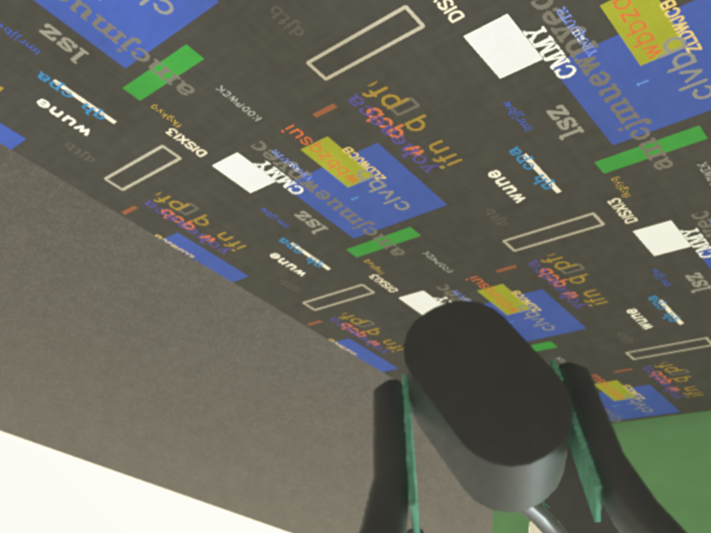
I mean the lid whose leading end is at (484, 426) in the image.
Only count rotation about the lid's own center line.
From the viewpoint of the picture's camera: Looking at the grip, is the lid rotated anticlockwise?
Yes
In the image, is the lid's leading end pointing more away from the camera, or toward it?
Away
